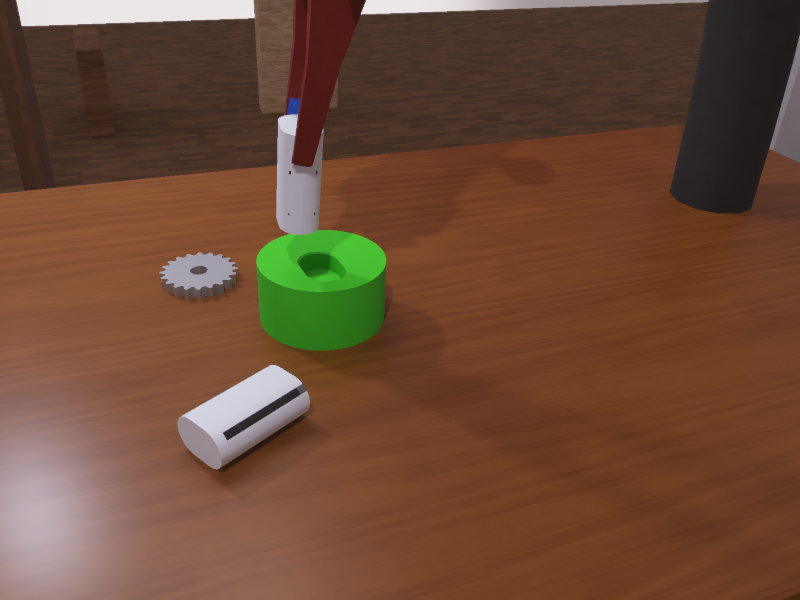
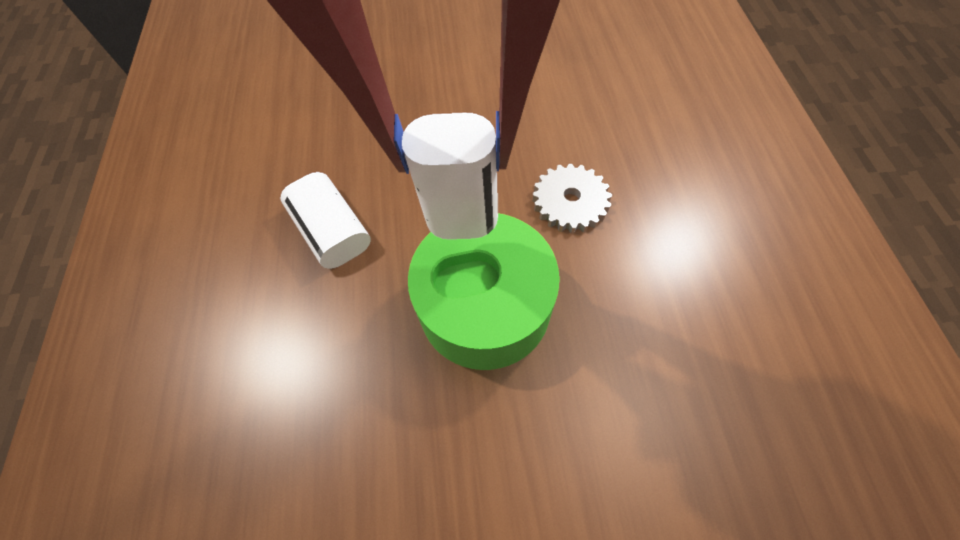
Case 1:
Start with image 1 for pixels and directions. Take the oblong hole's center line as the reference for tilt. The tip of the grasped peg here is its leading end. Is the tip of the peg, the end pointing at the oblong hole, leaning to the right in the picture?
No

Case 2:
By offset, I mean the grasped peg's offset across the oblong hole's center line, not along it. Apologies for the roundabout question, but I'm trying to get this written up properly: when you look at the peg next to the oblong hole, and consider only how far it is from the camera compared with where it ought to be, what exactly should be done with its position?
Move it farther from the camera

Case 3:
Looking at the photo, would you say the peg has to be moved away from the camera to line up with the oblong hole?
Yes

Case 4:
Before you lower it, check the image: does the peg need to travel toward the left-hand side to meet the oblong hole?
No

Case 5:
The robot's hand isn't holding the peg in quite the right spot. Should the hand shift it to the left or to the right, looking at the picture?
It should shift it to the right.

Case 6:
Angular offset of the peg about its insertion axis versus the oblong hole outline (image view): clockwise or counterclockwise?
clockwise
